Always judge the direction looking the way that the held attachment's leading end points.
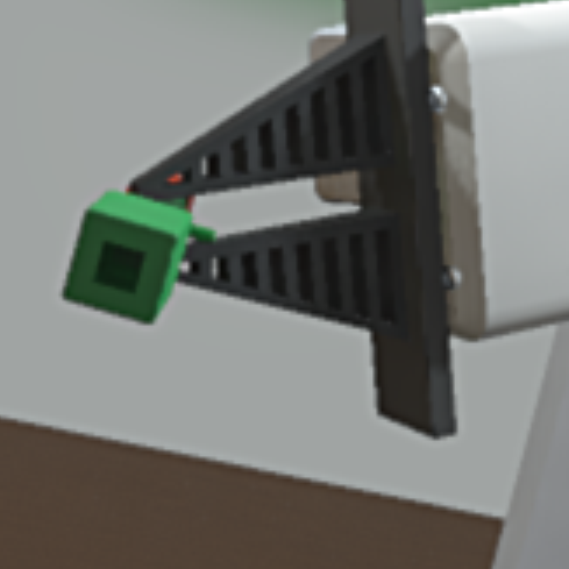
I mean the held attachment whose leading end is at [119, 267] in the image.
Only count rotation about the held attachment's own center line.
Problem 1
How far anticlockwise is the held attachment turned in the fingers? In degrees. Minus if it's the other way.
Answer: 21
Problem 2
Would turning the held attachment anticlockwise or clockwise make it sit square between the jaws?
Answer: clockwise
